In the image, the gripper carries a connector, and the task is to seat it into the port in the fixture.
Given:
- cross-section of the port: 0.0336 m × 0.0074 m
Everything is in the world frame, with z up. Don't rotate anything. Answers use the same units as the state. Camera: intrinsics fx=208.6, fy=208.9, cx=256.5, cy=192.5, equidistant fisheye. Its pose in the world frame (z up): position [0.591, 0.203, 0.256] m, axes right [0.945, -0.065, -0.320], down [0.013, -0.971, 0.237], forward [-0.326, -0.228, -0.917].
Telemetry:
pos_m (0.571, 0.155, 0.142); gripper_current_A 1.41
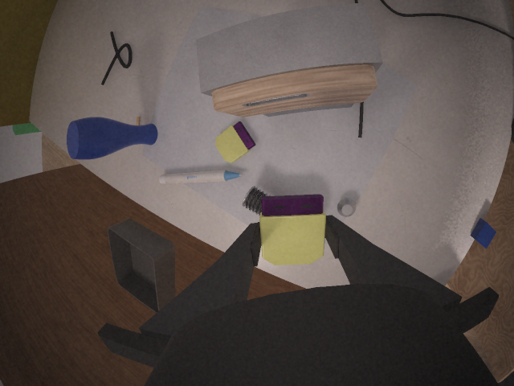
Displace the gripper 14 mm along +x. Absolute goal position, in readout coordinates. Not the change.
(0.585, 0.155, 0.142)
